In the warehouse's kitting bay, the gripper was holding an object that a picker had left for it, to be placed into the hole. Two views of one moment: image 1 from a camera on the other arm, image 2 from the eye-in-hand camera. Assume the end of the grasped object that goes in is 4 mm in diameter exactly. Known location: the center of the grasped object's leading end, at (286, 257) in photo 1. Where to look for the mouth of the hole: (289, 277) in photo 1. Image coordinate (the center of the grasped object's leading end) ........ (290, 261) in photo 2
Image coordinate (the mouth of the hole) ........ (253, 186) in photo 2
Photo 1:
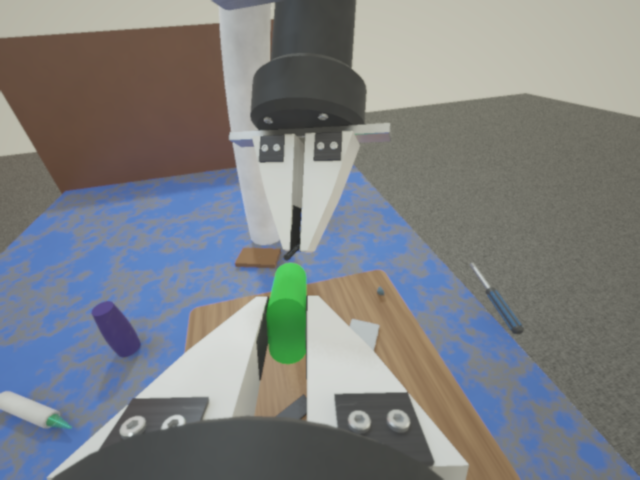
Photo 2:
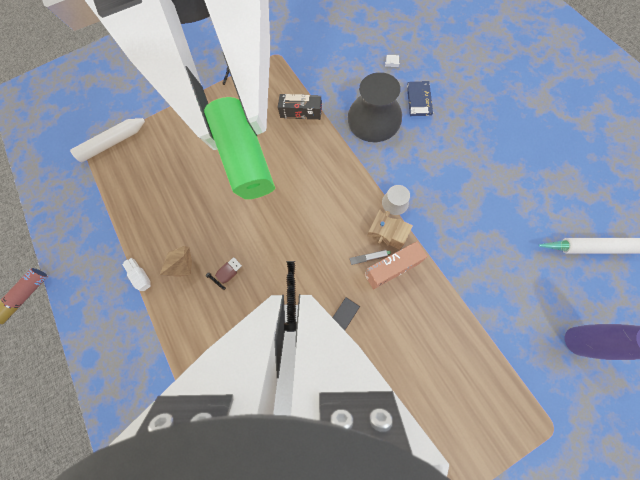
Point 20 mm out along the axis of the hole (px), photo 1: (291, 261)
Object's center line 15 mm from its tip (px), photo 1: (295, 248)
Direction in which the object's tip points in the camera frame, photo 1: [-0.30, 0.33, -0.89]
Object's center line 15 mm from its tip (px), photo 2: (291, 298)
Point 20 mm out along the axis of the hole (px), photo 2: (270, 233)
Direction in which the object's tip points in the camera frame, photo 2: [-0.01, -1.00, 0.04]
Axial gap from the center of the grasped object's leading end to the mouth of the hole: 32.8 mm
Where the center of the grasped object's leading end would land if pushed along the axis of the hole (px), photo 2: (263, 184)
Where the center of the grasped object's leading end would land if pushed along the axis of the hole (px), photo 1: (281, 283)
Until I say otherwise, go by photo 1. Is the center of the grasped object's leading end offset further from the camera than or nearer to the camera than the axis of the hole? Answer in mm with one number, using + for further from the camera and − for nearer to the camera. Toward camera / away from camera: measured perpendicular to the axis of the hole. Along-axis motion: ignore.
3.6
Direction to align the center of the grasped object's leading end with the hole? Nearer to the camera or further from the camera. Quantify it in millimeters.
3.6 mm nearer
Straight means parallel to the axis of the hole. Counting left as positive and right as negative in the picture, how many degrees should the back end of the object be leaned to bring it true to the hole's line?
18°
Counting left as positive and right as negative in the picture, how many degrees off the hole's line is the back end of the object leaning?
-18°
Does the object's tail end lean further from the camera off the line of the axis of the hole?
No
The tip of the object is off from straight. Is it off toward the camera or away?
away
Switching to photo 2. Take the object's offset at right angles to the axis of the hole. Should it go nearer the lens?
Yes
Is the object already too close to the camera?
No
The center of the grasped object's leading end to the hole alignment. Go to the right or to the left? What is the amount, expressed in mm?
4.0 mm left
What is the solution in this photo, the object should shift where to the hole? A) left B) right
A
